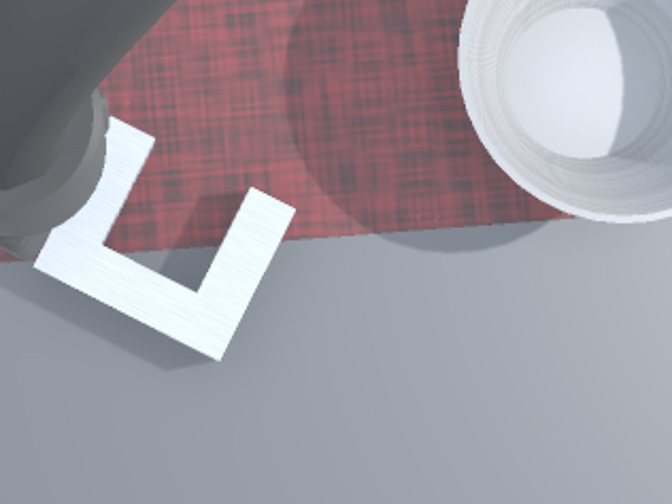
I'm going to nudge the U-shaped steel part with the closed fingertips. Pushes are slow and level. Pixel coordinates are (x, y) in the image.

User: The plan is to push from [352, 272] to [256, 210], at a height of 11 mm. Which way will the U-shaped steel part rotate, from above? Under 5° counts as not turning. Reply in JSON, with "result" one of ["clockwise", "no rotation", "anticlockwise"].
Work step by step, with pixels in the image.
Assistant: In the image, it goes mostly left.
The center of mass is at [157, 251].
The push's line passes above the center of mass.
Pushing left, above the center of mass, turns it counterclockwise.
Answer: {"result": "anticlockwise"}
